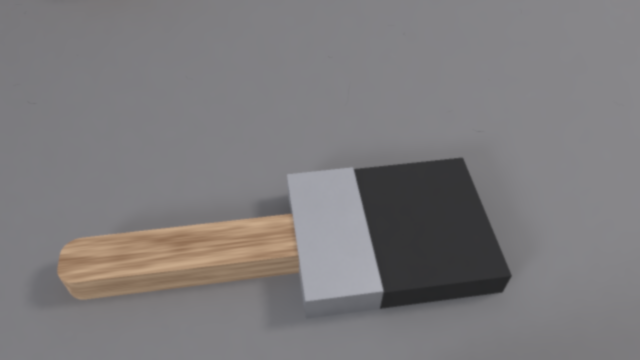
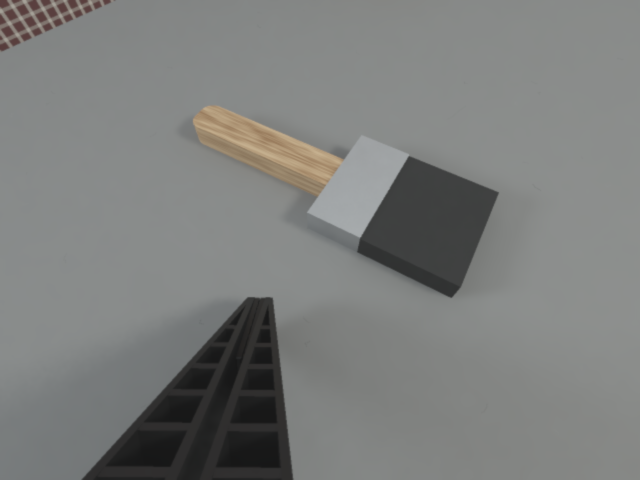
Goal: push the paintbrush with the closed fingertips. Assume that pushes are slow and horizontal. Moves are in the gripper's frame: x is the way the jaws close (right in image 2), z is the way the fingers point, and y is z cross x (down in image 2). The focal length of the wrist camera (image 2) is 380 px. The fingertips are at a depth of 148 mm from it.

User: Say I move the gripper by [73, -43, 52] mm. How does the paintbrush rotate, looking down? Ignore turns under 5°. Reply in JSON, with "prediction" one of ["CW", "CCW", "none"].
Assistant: {"prediction": "CCW"}

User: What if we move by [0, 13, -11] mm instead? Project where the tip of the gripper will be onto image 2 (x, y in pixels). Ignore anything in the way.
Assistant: [258, 363]
